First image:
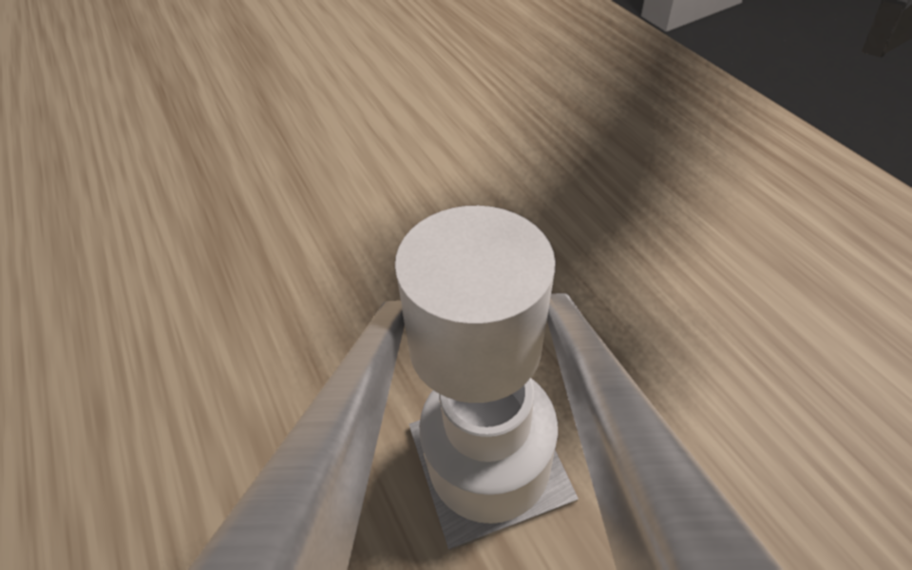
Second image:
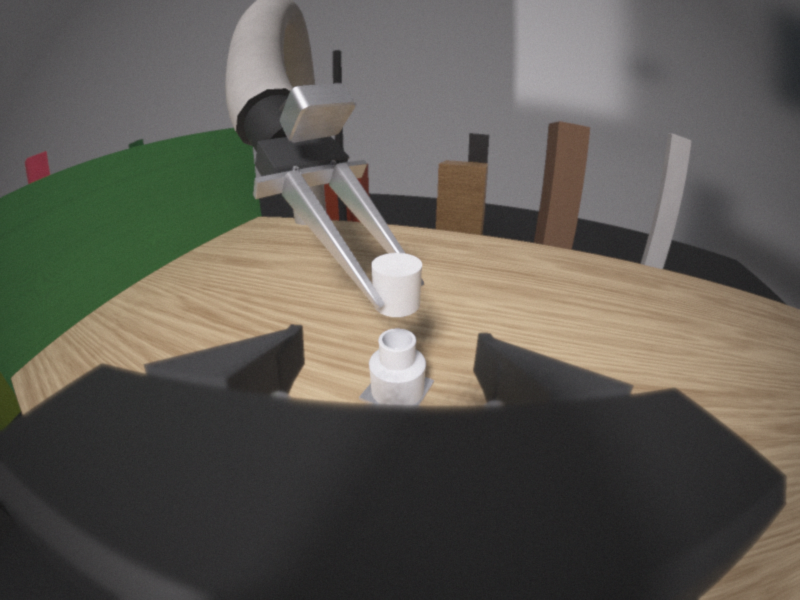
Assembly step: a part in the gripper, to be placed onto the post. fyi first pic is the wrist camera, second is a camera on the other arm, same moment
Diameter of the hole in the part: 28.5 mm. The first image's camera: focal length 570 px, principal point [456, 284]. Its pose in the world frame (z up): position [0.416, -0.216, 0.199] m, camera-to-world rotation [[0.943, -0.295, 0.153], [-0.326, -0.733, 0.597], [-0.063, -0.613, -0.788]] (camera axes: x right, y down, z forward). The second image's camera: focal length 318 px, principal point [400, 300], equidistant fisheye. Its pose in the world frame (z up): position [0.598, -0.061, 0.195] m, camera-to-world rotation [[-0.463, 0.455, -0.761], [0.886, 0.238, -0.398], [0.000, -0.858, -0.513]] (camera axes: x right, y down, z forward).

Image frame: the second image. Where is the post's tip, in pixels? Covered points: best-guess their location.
[397, 339]
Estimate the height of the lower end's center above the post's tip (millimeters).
28.1 mm
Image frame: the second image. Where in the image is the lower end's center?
[397, 303]
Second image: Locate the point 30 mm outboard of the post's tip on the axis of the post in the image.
[397, 303]
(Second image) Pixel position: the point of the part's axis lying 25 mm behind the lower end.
[396, 270]
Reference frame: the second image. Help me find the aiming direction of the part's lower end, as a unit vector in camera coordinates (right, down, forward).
[0.00, 0.83, 0.56]
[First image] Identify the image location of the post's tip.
[486, 390]
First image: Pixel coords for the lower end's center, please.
[475, 344]
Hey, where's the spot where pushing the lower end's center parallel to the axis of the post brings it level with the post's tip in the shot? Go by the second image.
[397, 336]
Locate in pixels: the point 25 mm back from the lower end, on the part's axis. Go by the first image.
[474, 275]
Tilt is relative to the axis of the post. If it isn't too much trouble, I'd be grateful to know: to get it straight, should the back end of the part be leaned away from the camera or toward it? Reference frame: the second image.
Away
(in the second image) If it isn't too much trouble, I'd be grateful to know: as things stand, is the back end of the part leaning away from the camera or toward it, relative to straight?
Toward
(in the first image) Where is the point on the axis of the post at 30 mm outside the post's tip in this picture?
[483, 331]
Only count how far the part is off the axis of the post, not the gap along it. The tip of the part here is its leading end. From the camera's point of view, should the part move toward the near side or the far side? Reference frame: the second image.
Toward the near side.
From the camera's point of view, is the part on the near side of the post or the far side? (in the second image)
The far side.
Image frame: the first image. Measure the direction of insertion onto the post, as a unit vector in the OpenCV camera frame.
[0.06, 0.61, 0.79]
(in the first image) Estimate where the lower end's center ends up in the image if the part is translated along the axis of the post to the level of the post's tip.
[478, 398]
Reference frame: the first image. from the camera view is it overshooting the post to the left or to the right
to the left
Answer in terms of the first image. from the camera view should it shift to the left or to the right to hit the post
to the right
